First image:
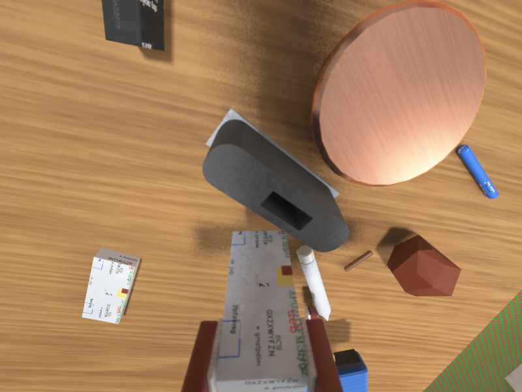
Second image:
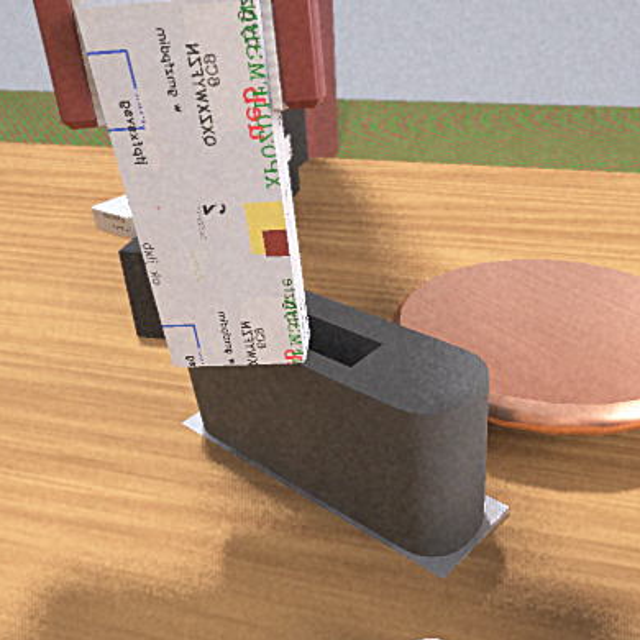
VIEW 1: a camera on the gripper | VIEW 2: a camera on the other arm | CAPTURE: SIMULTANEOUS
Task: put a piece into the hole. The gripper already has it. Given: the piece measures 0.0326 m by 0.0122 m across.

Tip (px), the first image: [259, 238]
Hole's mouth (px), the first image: [287, 212]
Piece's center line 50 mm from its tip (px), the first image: [261, 311]
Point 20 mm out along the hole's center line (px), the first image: [290, 232]
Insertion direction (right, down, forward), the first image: [-0.04, -0.52, 0.85]
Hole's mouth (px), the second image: [320, 336]
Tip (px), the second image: [243, 351]
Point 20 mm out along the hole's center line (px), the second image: [311, 269]
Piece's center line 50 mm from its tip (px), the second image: [203, 152]
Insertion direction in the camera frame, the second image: [0.09, 0.79, 0.61]
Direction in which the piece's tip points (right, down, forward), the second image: [0.08, 0.78, 0.62]
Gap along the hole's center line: 0.0065 m
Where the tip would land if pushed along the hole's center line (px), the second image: [247, 372]
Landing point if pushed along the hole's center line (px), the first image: [259, 231]

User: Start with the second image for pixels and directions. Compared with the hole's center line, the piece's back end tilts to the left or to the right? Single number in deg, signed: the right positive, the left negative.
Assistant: 1

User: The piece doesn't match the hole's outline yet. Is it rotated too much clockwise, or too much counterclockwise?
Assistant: It's rotated too much counterclockwise.

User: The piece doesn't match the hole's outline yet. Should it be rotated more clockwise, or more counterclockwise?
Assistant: It should be rotated more clockwise.

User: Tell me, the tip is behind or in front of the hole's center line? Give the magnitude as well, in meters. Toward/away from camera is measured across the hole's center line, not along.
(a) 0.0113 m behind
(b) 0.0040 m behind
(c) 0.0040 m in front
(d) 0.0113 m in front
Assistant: d

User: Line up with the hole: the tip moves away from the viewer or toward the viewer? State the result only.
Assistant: Away

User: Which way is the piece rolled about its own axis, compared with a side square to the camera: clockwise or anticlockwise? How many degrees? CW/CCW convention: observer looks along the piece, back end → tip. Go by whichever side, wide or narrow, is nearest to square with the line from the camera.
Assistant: Clockwise, 16°

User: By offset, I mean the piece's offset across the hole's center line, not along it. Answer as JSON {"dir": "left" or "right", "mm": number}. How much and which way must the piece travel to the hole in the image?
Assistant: {"dir": "right", "mm": 20.4}

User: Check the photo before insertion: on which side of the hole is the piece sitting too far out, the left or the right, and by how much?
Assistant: The left, 20.4 mm
